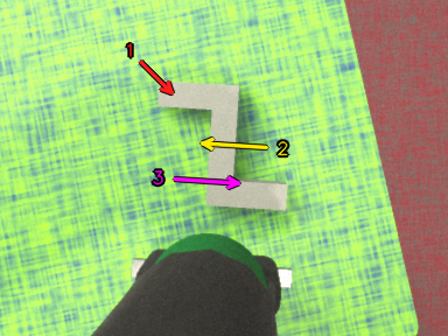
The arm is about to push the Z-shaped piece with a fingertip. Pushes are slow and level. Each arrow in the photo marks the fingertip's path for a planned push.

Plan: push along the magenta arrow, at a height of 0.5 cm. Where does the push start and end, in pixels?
From (174, 179) to (237, 183)

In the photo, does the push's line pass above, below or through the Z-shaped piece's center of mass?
Below it

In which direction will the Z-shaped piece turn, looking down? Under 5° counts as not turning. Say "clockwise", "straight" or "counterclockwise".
counterclockwise
